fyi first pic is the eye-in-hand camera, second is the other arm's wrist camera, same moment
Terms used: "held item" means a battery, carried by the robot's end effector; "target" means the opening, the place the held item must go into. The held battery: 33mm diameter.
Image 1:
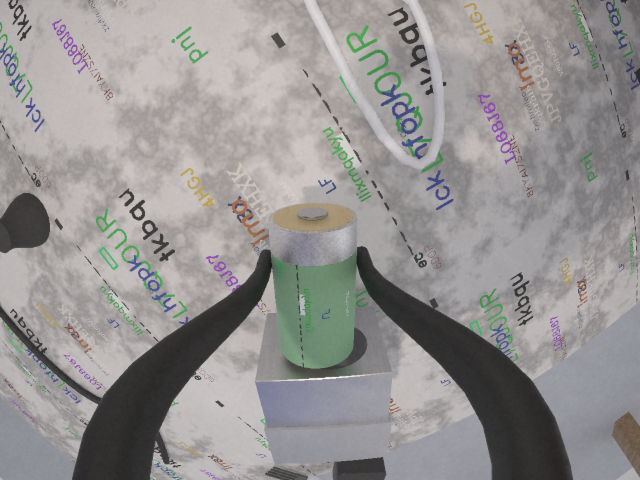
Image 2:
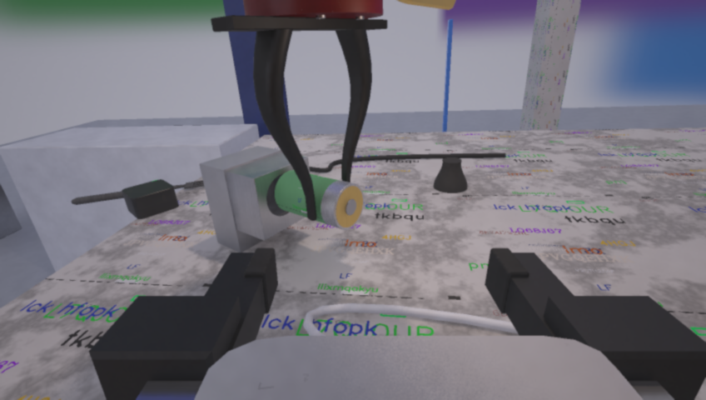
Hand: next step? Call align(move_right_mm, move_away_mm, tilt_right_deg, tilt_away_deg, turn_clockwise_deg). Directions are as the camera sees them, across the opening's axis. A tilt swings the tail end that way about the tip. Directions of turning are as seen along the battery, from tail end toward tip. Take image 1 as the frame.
align(6.1, 2.1, -2, 1, 0)
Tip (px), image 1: (316, 343)
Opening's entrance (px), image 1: (330, 344)
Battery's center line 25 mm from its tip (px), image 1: (315, 297)
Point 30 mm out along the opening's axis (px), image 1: (326, 288)
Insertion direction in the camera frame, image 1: [0.06, 0.92, 0.38]
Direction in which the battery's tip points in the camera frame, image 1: [0.02, 0.92, 0.40]
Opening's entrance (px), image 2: (283, 195)
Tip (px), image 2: (290, 190)
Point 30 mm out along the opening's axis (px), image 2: (311, 203)
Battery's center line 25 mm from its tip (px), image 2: (313, 196)
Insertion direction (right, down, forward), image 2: [-0.81, -0.20, 0.56]
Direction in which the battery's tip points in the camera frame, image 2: [-0.78, -0.20, 0.59]
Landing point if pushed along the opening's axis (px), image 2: (288, 190)
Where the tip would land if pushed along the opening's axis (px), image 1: (317, 348)
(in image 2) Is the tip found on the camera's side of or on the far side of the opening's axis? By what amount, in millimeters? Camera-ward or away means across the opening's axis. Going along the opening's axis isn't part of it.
4.1 mm to the far side
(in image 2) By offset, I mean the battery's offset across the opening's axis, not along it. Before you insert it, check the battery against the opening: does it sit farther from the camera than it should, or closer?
Farther
